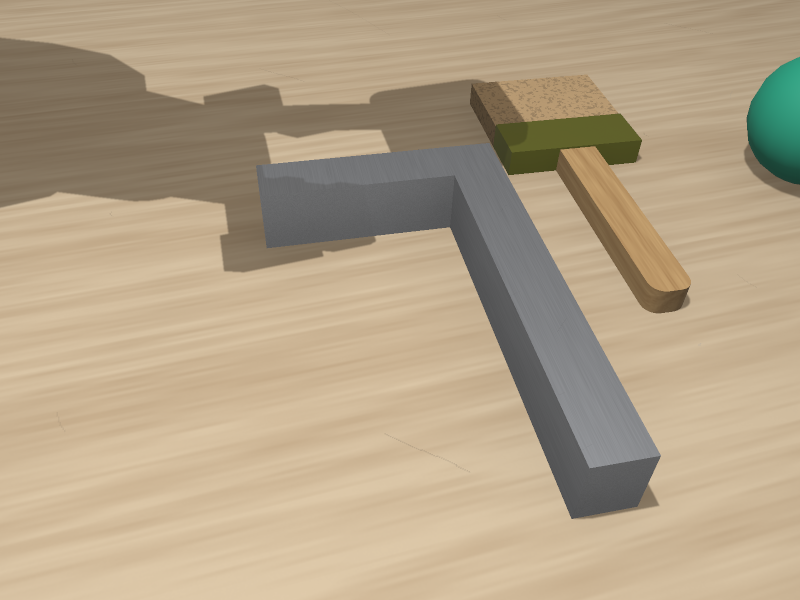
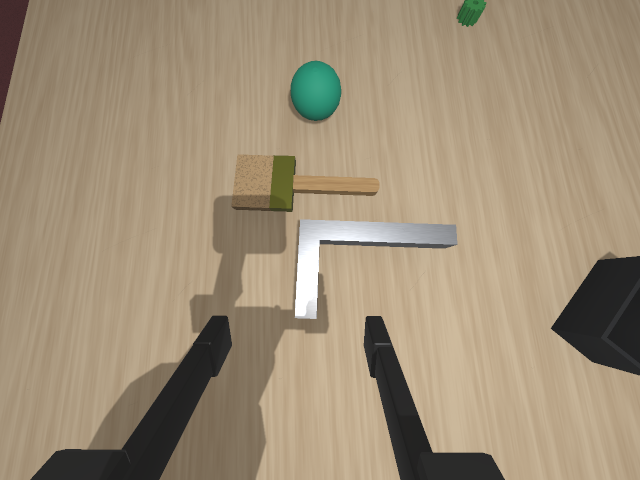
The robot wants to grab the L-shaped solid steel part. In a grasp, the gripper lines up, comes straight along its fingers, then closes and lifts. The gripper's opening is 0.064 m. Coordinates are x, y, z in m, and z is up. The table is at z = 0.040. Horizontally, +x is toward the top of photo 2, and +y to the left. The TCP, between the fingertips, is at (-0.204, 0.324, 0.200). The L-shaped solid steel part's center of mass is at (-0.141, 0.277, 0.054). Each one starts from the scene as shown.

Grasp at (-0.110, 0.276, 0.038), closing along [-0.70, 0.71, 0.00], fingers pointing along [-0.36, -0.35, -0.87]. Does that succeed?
No

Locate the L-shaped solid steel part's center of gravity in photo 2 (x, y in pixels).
(353, 248)

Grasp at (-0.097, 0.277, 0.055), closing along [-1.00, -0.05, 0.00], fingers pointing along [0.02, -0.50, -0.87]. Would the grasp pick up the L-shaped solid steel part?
No
